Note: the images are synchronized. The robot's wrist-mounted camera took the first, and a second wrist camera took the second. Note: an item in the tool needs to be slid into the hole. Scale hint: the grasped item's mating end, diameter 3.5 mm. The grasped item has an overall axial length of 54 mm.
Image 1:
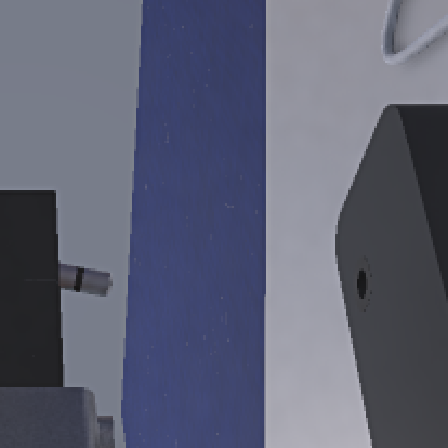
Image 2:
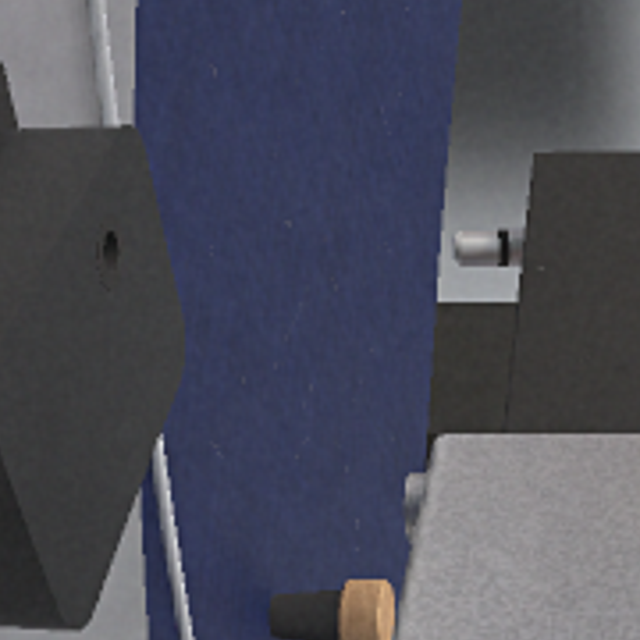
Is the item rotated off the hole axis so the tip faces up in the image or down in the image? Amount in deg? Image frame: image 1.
Down, 11°
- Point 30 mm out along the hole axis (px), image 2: (400, 248)
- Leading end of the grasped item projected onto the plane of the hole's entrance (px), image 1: (362, 284)
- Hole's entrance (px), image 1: (362, 283)
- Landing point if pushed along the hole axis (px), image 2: (110, 252)
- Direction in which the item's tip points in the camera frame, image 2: [-0.98, 0.02, -0.19]
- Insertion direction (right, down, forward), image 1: [1.00, 0.00, 0.00]
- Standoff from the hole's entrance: 35.2 mm
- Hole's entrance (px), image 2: (110, 251)
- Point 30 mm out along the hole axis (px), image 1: (148, 284)
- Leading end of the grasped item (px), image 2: (454, 249)
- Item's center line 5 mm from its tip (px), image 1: (76, 278)
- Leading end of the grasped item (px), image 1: (111, 285)
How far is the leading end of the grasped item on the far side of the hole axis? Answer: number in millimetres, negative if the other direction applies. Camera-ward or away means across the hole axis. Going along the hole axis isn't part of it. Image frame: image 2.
-0.1
